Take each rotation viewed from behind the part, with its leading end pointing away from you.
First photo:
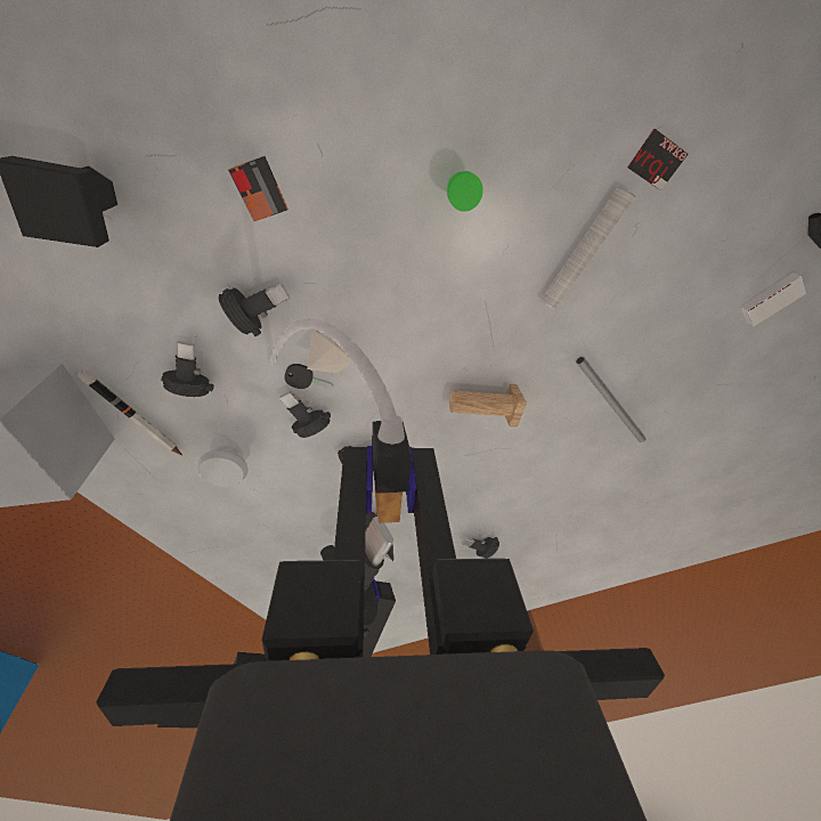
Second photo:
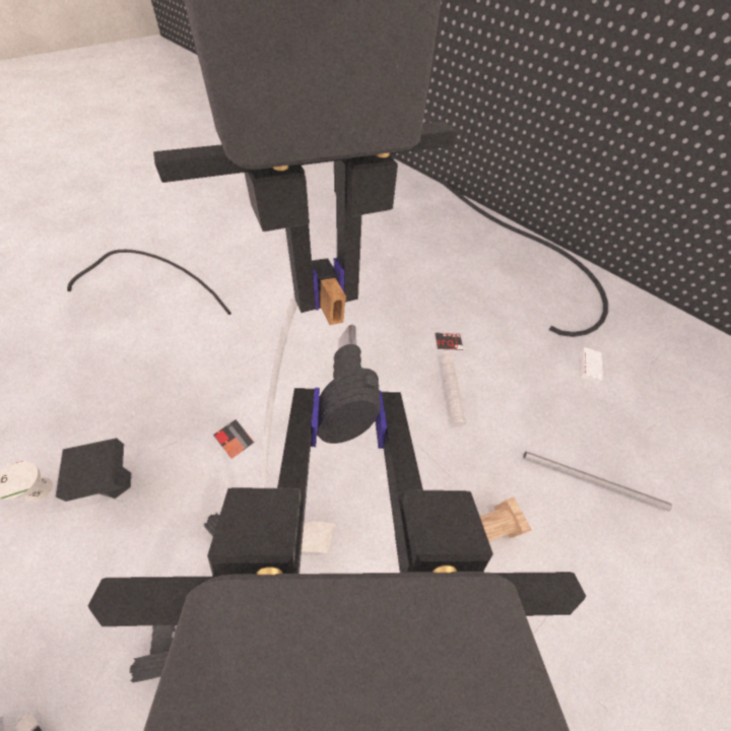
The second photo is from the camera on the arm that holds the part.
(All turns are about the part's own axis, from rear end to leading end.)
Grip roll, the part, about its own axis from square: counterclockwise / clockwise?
Clockwise

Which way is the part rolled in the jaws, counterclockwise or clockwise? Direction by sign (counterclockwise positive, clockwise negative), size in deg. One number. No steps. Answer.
-23

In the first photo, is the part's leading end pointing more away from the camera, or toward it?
Toward
